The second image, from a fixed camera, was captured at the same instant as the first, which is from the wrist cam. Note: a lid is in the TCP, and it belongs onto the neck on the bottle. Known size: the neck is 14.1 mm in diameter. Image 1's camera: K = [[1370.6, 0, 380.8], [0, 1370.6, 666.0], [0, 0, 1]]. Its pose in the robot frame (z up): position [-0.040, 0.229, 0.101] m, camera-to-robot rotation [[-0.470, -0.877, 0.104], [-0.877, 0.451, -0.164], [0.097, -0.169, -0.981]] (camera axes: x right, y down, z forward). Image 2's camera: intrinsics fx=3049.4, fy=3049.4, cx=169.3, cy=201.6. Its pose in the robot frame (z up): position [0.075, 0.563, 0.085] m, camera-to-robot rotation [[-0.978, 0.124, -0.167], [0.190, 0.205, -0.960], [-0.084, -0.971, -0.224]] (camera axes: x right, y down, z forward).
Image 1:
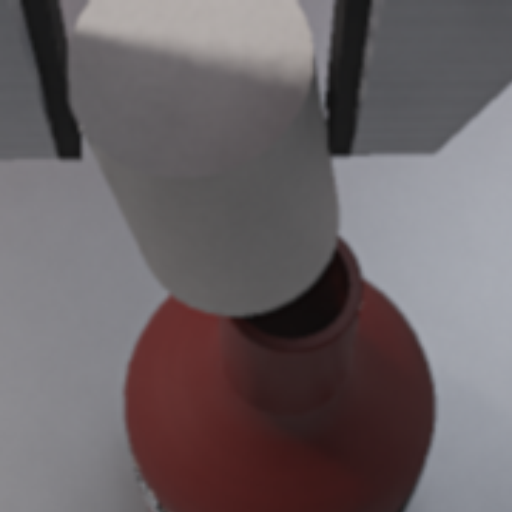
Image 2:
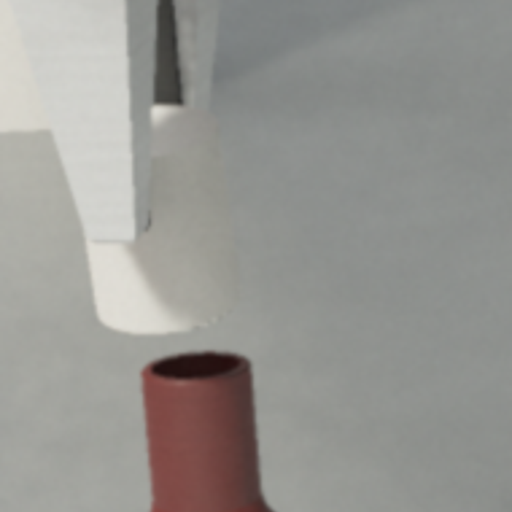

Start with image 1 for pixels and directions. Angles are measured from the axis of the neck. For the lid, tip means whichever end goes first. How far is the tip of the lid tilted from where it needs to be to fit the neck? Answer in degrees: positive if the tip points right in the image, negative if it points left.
+9°

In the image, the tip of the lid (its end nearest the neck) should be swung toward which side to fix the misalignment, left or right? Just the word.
left

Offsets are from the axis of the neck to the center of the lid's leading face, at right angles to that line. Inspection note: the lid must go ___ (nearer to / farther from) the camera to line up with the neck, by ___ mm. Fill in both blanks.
Nearer to, 1.0 mm

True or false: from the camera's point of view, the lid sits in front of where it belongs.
False
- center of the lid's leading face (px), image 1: (238, 221)
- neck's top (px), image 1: (290, 282)
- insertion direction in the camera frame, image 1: [-0.10, 0.17, 0.98]
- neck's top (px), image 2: (195, 366)
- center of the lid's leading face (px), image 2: (170, 304)
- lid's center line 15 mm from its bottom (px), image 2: (153, 193)
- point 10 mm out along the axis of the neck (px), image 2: (189, 289)
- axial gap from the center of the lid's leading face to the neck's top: 9.4 mm
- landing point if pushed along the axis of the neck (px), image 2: (176, 377)
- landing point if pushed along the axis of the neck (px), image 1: (239, 269)

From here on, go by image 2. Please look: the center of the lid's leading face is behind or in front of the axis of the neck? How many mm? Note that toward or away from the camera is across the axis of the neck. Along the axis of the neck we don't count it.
in front, 4.3 mm

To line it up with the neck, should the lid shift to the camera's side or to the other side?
the other side
